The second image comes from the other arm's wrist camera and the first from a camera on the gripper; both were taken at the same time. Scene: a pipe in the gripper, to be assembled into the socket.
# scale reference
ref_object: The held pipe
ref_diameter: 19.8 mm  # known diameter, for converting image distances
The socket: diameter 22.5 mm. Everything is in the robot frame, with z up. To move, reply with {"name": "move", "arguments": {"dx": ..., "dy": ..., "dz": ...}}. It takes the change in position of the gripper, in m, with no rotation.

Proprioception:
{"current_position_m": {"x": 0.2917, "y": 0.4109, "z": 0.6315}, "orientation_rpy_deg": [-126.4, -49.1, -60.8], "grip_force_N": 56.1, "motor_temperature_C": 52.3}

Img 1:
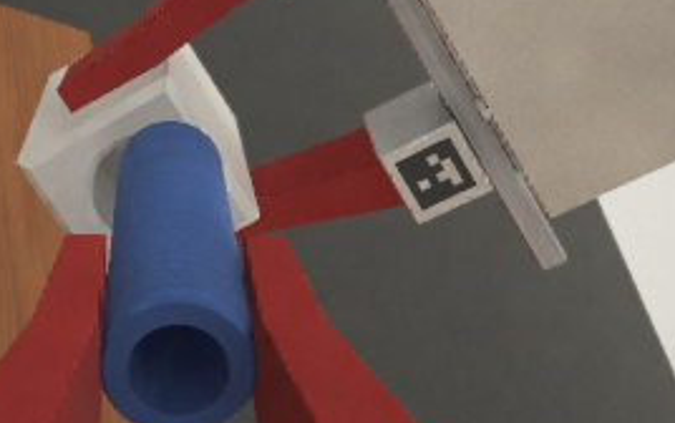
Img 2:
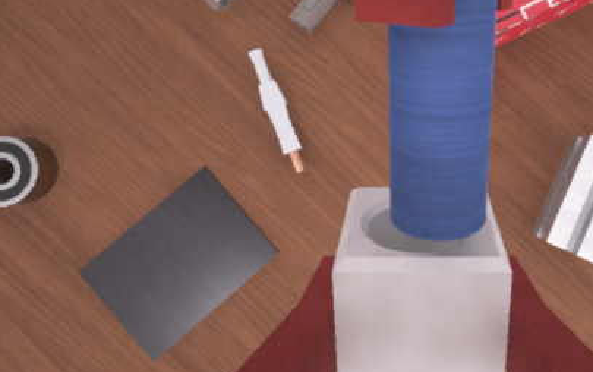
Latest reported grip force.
56.1 N
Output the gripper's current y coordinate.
0.4109
